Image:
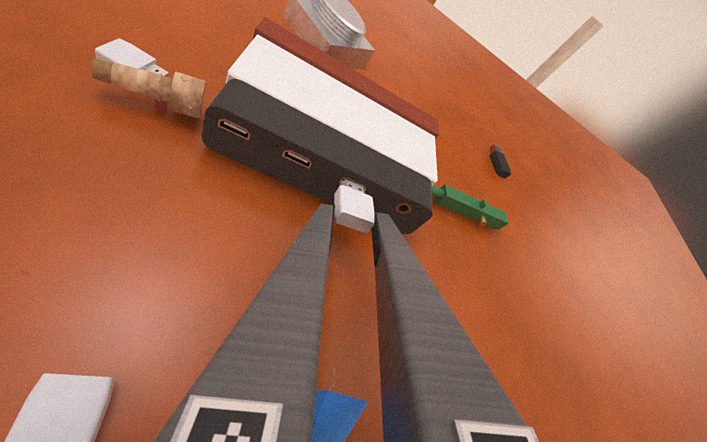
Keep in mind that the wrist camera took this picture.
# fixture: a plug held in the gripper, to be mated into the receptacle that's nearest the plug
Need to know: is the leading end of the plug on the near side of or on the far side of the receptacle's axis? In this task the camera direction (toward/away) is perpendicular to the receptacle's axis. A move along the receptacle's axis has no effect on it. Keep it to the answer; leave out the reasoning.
Near side
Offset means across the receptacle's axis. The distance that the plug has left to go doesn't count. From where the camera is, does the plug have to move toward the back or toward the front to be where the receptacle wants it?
back
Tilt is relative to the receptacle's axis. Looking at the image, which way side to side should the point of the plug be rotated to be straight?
Right
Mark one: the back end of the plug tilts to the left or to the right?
right
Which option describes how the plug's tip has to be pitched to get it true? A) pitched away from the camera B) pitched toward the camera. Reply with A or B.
B
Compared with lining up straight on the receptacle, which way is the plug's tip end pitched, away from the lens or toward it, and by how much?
Away from the lens, 8°
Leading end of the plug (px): (352, 185)
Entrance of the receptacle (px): (353, 184)
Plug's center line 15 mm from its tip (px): (353, 203)
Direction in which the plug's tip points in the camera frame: [-0.04, -0.69, 0.72]
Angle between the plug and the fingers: 11°
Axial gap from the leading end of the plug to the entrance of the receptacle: 3.8 mm
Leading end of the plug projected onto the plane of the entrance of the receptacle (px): (353, 180)
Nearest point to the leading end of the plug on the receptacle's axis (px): (352, 189)
